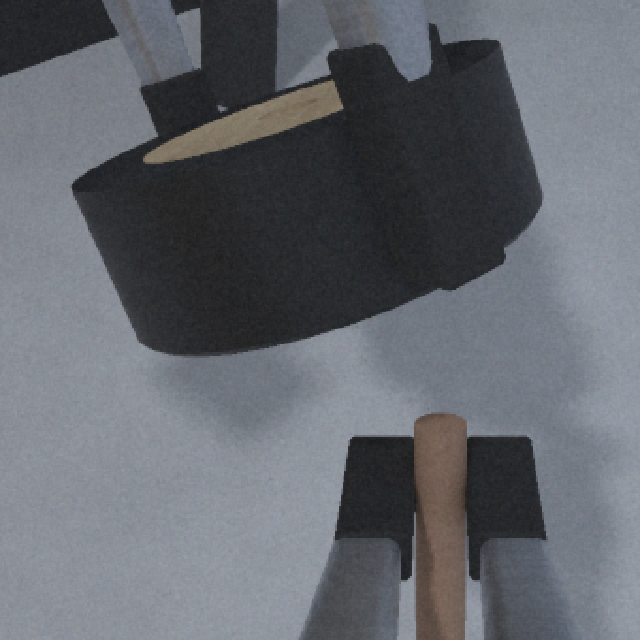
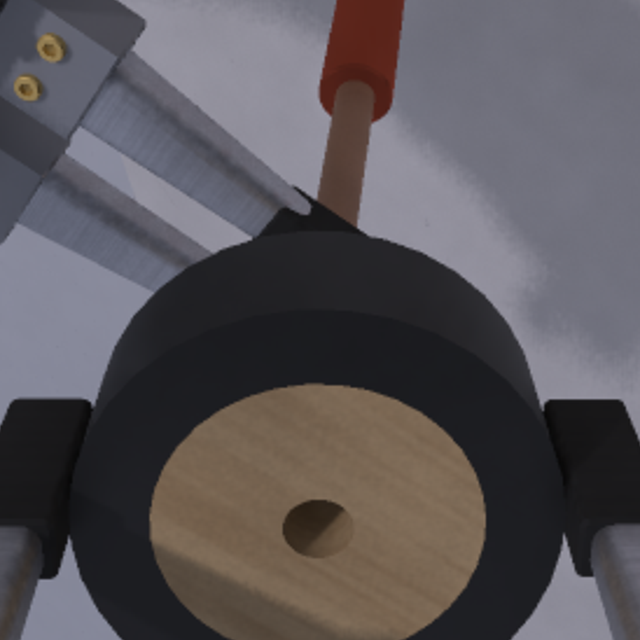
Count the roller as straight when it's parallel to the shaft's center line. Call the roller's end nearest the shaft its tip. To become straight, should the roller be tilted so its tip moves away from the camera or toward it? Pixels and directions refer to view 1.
It should be tilted so its tip moves toward the camera.

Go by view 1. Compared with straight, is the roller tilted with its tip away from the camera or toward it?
It's tilted with its tip away from the camera.

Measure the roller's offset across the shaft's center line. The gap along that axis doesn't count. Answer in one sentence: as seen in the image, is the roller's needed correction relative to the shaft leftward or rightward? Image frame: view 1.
Its needed correction is rightward.

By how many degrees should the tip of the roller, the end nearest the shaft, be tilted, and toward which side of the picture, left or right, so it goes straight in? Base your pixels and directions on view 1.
17° to the left

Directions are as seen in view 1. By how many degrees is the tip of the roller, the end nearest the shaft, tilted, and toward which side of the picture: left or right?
17° to the right

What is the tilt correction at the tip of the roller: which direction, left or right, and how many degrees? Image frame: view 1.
Left, 17°

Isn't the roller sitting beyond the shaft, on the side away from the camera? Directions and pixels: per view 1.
No

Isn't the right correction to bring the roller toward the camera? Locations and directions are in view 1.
No

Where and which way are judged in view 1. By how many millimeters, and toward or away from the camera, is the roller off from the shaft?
3.3 mm toward the camera.
